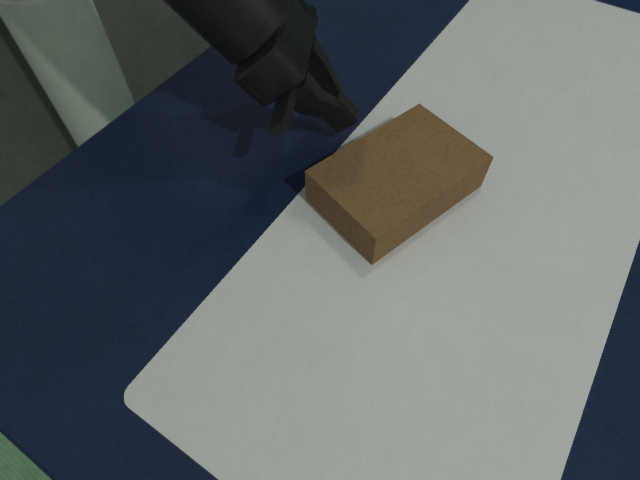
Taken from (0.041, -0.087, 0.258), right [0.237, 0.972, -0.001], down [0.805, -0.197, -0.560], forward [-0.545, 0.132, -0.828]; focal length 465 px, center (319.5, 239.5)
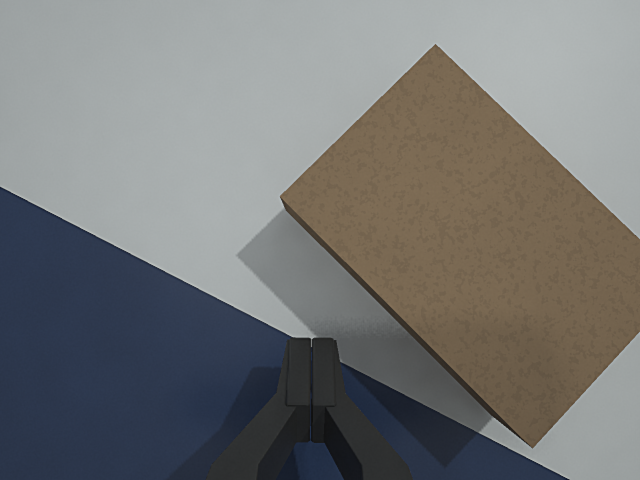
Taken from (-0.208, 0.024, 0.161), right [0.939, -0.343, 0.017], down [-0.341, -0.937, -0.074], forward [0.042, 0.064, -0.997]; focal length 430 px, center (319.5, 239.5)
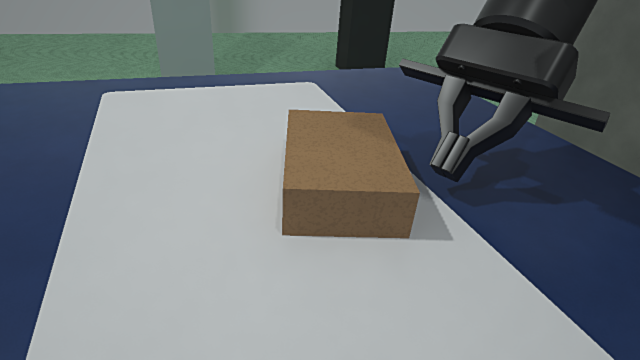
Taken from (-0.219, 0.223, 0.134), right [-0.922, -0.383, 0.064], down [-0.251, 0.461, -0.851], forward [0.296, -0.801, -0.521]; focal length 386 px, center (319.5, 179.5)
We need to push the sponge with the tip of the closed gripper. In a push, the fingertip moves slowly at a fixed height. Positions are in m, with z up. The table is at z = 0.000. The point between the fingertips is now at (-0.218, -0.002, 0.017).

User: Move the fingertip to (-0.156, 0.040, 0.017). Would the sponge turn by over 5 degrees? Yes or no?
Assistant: Yes
